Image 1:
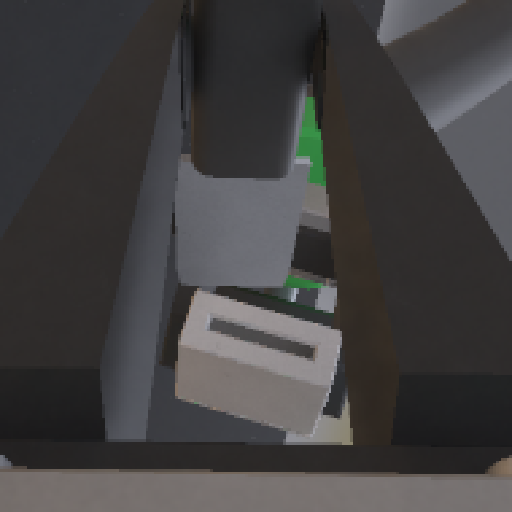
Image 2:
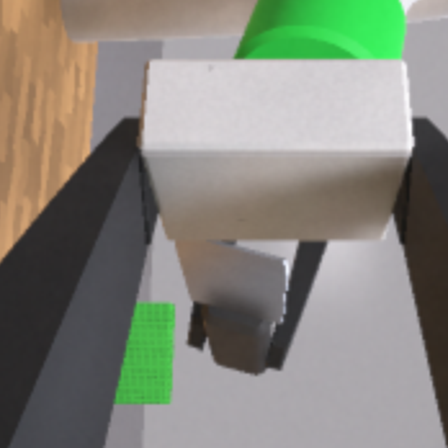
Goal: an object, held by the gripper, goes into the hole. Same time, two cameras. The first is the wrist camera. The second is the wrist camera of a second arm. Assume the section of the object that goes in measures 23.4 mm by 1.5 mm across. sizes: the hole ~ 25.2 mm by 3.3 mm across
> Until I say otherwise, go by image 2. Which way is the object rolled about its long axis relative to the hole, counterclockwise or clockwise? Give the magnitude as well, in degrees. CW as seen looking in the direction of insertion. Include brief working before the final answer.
Across its leading end, its midline runs from [177, 232] to [284, 259]
Matched to the hole, that would run from [174, 245] to [286, 246]
So it's rolled about 15° counterclockwise
Answer: Counterclockwise, 15°
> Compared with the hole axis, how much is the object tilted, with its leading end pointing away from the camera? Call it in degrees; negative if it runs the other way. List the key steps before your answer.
Leading end at [230, 245]
50 mm back along its center line: [237, 311]
If it were straight, that would be at [240, 321]
The difference has a component of 10.8 px farther from the camera
At about 3.89 px/mm, that's 10.8 / 3.89 = 2.8 mm
Its rear end leans asin(2.8 / 50) = 3° that way, so its leading end points closer to the camera
Answer: -3
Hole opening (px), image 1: [261, 336]
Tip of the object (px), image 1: [231, 284]
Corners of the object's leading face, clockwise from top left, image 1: [181, 281], [281, 284], [281, 287], [181, 284]
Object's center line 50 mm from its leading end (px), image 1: [243, 153]
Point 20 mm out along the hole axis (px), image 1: [270, 295]
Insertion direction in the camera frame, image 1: [-0.08, 0.68, 0.73]
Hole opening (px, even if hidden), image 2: [275, 202]
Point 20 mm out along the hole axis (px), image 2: [275, 246]
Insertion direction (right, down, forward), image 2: [0.00, -0.46, -0.89]
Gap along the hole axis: 20.9 mm
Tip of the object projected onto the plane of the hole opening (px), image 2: [224, 199]
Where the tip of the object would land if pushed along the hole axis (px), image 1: [225, 328]
